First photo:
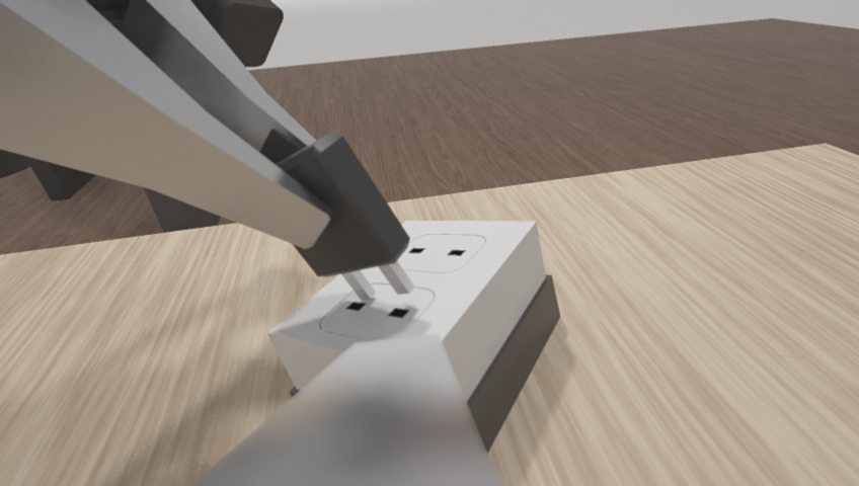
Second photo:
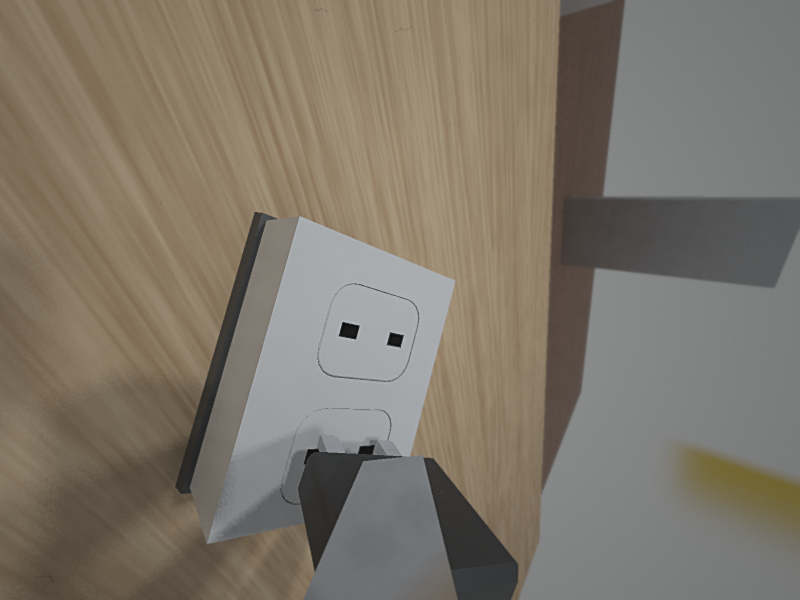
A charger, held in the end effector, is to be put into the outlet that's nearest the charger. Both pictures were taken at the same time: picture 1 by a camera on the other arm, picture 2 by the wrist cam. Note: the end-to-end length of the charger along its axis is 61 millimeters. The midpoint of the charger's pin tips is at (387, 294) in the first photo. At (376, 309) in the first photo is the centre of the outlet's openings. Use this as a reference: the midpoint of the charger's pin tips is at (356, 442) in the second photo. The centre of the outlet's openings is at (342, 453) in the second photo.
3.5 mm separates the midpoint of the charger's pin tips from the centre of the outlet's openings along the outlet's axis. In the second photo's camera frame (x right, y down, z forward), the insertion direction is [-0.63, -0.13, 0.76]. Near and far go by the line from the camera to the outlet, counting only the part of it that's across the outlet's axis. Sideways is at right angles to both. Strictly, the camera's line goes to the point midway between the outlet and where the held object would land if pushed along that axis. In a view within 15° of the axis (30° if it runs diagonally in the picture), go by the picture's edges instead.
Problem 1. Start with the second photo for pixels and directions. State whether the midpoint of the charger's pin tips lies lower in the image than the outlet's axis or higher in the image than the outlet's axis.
higher

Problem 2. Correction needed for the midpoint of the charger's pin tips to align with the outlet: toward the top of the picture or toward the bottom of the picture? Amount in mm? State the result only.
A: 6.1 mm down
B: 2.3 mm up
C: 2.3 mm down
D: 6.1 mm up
A
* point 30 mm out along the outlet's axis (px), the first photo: (350, 241)

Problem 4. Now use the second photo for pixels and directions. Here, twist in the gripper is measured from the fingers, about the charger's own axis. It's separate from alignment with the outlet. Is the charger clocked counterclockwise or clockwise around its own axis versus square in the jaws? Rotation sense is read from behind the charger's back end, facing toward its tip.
clockwise

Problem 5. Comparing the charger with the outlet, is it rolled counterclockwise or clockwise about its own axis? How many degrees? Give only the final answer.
counterclockwise, 0.7 deg
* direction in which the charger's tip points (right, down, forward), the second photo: [-0.41, -0.20, 0.89]

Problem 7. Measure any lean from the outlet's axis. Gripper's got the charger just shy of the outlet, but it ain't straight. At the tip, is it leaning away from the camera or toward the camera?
Away

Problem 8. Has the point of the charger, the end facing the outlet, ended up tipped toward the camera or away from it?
Away from it
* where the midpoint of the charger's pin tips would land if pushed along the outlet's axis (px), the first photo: (389, 301)
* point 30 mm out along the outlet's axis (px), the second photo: (391, 500)

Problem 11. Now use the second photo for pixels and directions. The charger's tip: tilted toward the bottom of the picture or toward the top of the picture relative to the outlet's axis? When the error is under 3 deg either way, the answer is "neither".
up

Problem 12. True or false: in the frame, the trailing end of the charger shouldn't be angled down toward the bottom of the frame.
True
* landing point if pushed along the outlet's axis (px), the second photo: (351, 438)
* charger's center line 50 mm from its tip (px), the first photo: (308, 186)
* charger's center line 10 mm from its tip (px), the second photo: (364, 459)
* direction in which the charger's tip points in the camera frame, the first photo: [0.50, 0.77, 0.38]

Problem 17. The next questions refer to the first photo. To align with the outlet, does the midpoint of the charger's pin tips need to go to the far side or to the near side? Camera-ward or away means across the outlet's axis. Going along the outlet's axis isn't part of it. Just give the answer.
near side

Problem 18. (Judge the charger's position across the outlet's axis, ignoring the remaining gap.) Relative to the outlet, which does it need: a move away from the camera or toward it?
toward
